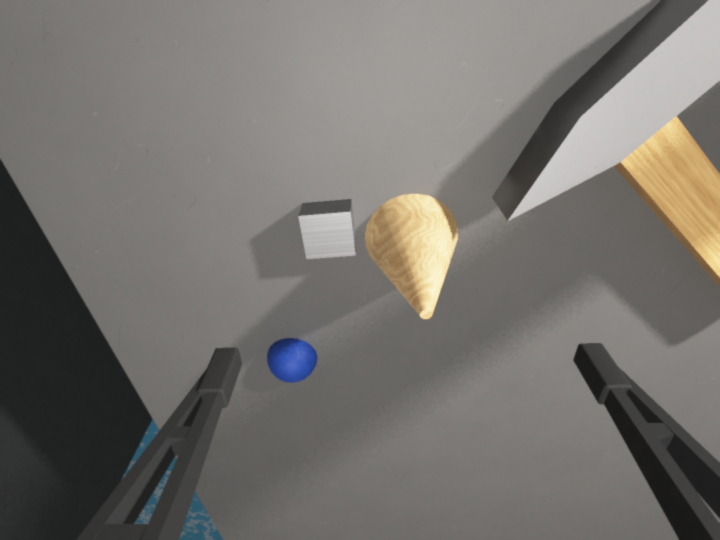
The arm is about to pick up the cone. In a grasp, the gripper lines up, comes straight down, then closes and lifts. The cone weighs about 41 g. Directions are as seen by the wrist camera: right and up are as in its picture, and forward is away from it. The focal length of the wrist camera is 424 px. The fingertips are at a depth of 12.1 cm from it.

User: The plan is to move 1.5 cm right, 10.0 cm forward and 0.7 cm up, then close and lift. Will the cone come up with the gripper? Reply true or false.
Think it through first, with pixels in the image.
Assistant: Open fingertips: (323, 303) and (505, 300)
Their height above the table: 4.9 cm
Way in: clear.
The fingers overlap it by 0.5 cm from their tips.
They only catch its edge, so the first finger pushes it aside.
Answer: false

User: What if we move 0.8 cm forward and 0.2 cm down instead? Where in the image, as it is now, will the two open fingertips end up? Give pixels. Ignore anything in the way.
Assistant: (247, 356) and (562, 352)

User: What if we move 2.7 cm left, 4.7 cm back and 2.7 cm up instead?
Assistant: (13, 258) and (558, 249)

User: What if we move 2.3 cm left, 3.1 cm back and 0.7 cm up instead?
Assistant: (93, 350) and (540, 344)
